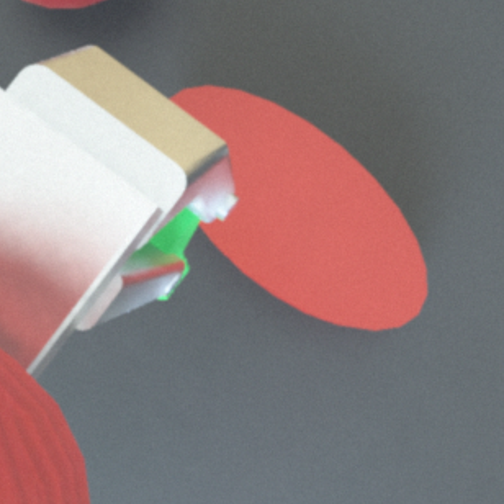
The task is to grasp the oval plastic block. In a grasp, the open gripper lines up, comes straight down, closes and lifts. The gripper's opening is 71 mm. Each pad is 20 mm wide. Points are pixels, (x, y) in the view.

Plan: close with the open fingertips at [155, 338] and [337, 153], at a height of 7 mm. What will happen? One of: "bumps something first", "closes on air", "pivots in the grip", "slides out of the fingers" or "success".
success
